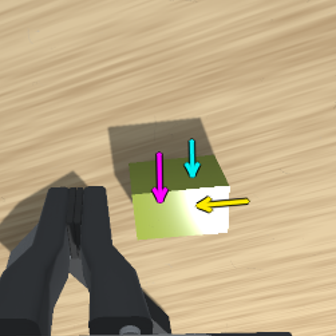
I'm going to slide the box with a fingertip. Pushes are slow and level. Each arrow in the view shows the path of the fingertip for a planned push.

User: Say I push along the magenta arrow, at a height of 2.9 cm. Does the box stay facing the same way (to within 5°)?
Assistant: No.
